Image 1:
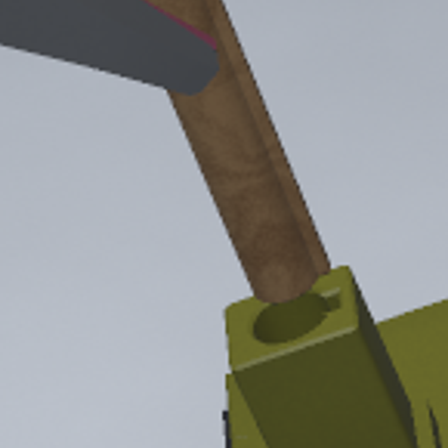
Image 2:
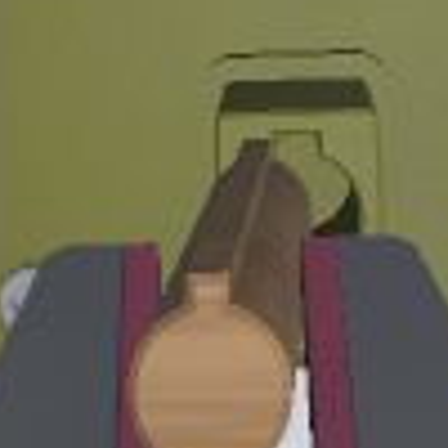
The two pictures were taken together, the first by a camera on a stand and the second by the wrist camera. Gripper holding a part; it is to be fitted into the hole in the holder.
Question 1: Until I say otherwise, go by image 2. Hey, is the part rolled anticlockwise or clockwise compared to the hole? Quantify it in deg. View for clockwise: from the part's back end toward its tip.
0°
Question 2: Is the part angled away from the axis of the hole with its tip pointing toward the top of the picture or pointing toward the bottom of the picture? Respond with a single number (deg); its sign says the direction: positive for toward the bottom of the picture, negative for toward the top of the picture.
1
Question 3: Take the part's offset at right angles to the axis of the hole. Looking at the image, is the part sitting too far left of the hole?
Yes
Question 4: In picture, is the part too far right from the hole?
No
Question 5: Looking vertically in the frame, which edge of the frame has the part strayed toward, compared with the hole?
The top edge
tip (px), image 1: (287, 284)
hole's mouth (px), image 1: (289, 315)
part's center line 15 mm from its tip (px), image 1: (244, 180)
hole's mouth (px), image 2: (299, 216)
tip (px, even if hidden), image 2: (259, 212)
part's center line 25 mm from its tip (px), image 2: (242, 272)
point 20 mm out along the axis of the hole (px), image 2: (301, 270)
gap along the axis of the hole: 2.1 mm
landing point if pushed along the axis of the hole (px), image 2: (260, 207)
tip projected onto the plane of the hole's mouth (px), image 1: (293, 297)
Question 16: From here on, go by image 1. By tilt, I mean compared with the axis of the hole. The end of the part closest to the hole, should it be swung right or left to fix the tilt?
It should be swung right.
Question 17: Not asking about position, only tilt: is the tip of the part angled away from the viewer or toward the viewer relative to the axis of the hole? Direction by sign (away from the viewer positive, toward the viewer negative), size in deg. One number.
-1
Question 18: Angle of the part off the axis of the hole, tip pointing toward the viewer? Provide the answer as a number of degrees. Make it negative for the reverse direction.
1
